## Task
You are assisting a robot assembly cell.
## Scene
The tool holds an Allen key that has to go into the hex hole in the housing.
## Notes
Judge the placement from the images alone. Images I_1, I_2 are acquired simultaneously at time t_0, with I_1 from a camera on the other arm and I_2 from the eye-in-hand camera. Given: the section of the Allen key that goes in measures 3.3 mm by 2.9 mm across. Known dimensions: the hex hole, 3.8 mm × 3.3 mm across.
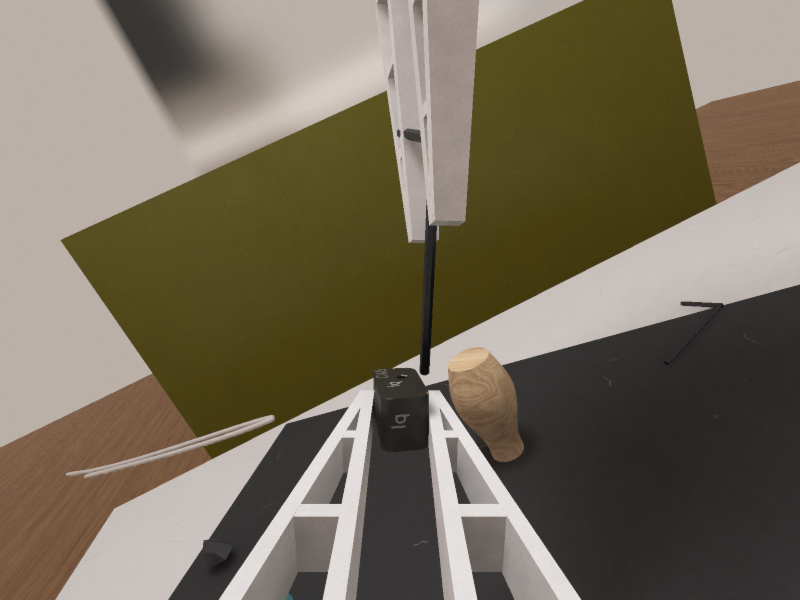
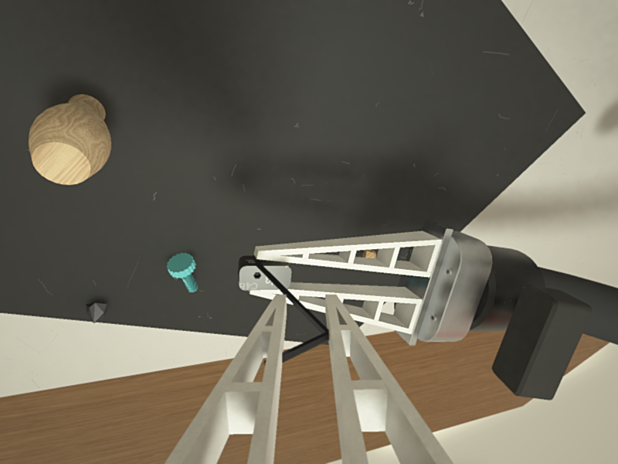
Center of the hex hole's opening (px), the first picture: (402, 376)
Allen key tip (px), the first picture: (424, 373)
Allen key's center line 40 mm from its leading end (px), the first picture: (429, 258)
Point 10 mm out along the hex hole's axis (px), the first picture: (401, 346)
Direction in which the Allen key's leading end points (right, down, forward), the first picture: [-0.02, 0.91, 0.41]
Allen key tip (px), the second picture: (257, 263)
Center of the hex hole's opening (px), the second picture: (257, 275)
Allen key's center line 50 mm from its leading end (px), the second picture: (299, 306)
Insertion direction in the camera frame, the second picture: [-0.23, -0.29, 0.93]
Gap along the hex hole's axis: 0.5 mm
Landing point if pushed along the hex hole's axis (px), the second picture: (257, 262)
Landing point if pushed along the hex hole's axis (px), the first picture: (424, 374)

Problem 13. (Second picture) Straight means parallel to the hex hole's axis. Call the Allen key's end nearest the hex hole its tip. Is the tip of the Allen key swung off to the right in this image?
No.

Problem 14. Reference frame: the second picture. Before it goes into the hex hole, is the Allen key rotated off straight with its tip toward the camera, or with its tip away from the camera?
It's rotated with its tip toward the camera.

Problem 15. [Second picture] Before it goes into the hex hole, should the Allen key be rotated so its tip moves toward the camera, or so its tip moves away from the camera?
It should be rotated so its tip moves away from the camera.

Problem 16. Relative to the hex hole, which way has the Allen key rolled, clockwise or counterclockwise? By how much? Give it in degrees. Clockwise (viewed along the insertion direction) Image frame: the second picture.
Unclear from this view: somewhere between 3° counterclockwise and 42° counterclockwise. A closer look or another angle would help.

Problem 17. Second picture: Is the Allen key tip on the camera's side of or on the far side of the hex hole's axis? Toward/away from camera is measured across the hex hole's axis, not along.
Camera's side

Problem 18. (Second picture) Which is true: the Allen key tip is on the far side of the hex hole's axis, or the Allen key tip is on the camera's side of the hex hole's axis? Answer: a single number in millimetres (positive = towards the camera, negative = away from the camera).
+7.4

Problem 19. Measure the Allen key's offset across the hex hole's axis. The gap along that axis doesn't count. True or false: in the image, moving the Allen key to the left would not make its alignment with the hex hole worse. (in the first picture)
True

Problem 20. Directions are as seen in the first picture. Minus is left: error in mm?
7.3 mm
